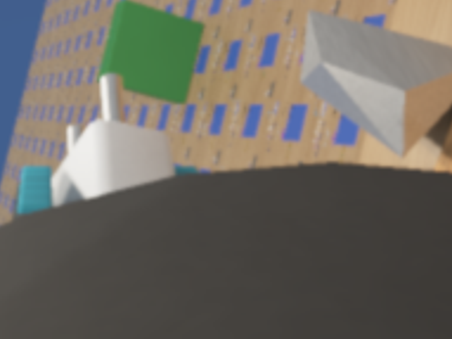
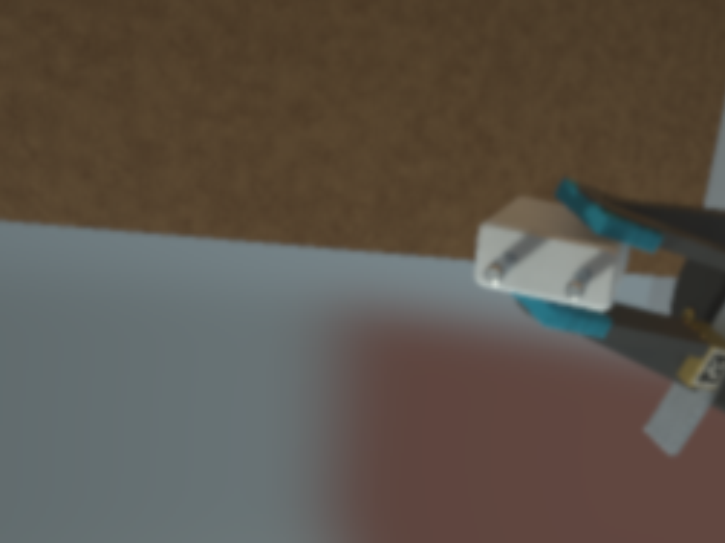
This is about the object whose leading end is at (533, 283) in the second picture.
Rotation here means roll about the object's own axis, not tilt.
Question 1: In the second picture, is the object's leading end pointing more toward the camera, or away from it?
Toward

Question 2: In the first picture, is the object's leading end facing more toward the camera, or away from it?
Away

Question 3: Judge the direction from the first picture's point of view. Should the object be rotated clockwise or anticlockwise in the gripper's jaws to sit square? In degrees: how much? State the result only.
20° anticlockwise
